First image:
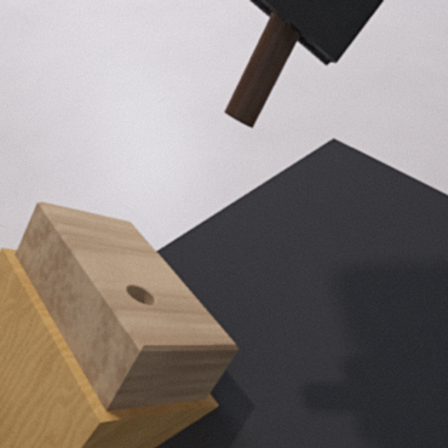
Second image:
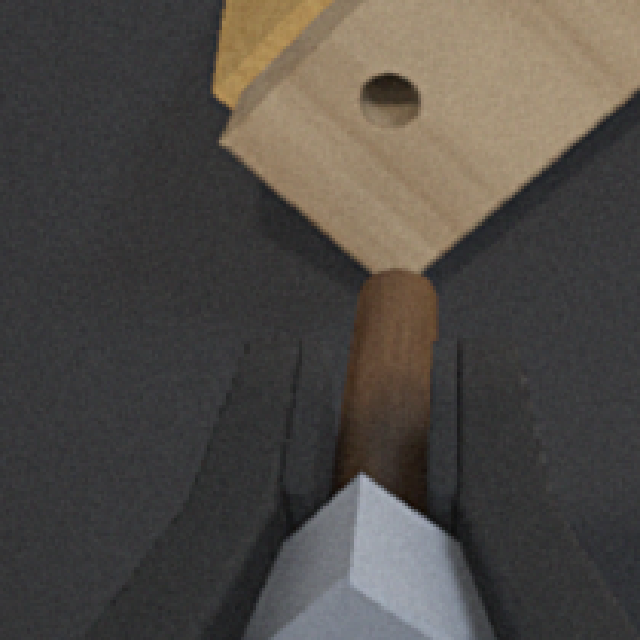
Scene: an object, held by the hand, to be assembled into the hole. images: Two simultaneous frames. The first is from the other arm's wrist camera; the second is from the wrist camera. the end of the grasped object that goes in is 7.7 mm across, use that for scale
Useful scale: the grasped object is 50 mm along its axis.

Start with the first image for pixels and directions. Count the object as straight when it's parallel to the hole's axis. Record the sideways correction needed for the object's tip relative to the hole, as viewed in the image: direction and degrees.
Left, 2°
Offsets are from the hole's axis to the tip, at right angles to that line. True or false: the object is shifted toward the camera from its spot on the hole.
False
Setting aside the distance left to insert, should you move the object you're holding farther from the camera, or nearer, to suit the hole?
Nearer
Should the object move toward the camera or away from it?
toward
